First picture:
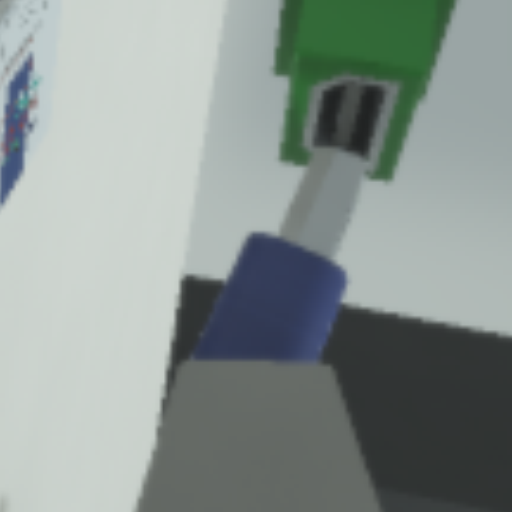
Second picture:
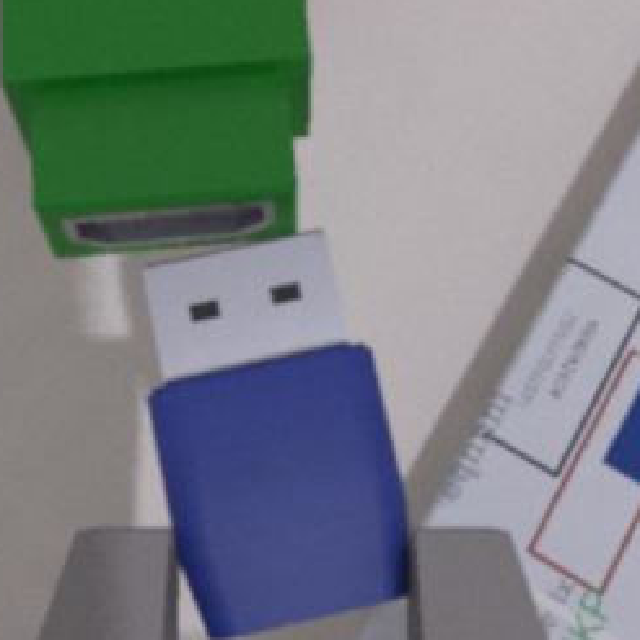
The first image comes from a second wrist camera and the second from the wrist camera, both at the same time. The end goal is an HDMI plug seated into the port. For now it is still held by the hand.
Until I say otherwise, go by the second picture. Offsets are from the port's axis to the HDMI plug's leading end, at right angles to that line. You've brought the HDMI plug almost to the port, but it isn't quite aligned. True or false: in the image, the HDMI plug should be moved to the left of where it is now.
True

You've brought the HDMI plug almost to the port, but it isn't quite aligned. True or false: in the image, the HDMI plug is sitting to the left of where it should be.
False

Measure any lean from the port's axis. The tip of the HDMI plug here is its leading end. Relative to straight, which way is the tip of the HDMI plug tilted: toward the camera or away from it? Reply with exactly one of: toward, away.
toward

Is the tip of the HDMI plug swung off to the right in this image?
No.
